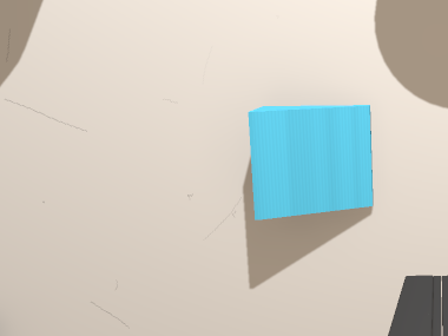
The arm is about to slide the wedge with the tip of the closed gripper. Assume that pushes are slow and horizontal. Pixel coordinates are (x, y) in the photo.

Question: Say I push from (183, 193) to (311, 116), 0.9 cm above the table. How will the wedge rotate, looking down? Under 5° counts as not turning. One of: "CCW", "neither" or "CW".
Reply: CW

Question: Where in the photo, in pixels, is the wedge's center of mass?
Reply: (301, 159)
